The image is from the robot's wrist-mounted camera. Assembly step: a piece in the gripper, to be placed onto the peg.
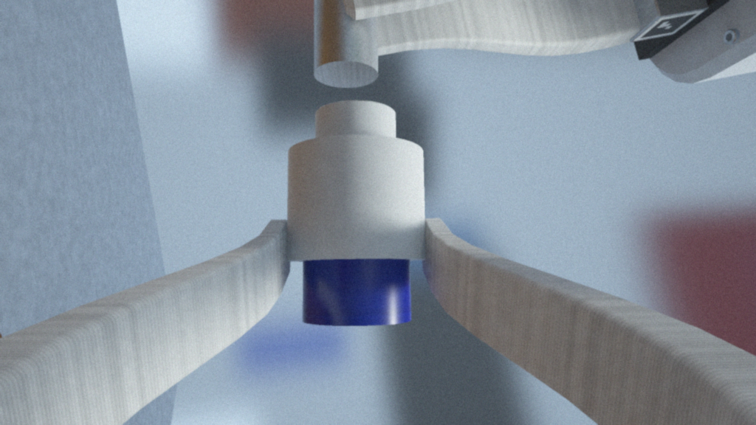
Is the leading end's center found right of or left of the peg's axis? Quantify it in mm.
3 mm right

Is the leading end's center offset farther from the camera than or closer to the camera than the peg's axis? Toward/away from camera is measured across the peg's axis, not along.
Farther

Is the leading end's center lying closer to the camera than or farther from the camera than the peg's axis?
Farther

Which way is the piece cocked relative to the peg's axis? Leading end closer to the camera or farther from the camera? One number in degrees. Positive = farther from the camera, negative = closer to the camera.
0

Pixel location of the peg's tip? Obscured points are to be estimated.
(346, 75)

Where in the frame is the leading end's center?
(355, 114)

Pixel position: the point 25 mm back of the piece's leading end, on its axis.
(356, 199)

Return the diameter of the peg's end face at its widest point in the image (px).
64

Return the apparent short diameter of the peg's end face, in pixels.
27

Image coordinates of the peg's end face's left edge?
(314, 75)

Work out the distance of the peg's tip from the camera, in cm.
13.3 cm

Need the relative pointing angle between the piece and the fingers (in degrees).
70

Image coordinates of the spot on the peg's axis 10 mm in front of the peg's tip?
(346, 110)

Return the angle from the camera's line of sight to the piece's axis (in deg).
71

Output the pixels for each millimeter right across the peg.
3.7

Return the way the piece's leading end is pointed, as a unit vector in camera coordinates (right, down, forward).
[-0.01, -0.99, 0.12]

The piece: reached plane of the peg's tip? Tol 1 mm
No

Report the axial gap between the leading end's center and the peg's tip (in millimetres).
8

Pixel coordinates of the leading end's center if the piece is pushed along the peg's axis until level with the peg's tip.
(355, 88)
